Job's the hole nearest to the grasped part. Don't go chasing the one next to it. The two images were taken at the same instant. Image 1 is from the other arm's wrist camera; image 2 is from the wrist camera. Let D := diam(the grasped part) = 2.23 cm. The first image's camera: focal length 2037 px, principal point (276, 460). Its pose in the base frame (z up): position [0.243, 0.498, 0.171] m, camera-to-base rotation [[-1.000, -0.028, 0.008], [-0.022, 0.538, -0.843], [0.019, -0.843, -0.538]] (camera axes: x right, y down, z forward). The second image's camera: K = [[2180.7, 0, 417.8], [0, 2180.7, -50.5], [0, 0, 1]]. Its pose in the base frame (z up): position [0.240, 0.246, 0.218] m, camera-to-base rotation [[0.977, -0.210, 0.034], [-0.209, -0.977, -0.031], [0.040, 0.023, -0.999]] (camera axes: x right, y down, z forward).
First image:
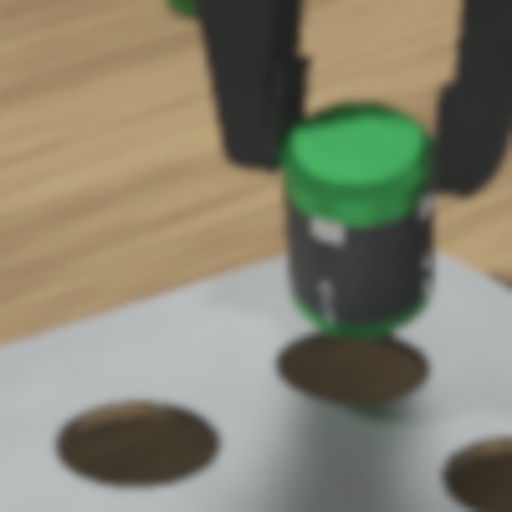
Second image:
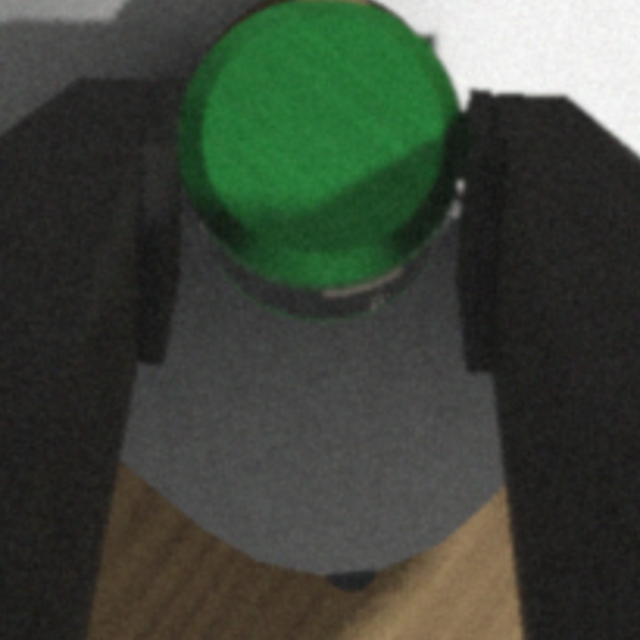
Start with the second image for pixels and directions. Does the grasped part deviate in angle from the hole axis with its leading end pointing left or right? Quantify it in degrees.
0°
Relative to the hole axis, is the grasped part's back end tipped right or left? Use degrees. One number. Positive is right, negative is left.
0
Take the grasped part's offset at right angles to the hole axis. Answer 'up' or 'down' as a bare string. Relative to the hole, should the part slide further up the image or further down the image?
up
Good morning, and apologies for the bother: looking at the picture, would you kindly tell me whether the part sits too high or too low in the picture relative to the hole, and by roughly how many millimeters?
Too low, by 7 mm
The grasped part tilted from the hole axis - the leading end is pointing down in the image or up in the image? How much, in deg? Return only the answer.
down, 17°
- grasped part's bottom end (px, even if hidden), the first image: (361, 295)
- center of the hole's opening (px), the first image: (353, 365)
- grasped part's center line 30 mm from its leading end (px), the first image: (357, 144)
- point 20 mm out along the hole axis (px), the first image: (358, 248)
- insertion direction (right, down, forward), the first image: [-0.02, 0.84, 0.54]
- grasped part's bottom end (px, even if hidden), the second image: (323, 199)
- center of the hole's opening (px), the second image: (320, 116)
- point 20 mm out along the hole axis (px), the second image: (319, 139)
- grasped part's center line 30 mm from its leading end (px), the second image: (323, 135)
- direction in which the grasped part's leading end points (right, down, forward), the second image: [-0.04, 0.27, 0.96]
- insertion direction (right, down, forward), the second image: [-0.04, -0.02, 1.00]
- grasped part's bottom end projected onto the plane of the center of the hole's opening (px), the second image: (323, 186)
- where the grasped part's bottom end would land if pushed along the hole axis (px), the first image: (359, 344)
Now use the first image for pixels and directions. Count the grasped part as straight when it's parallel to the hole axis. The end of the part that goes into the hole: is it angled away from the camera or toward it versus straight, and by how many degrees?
Away from the camera, 17°
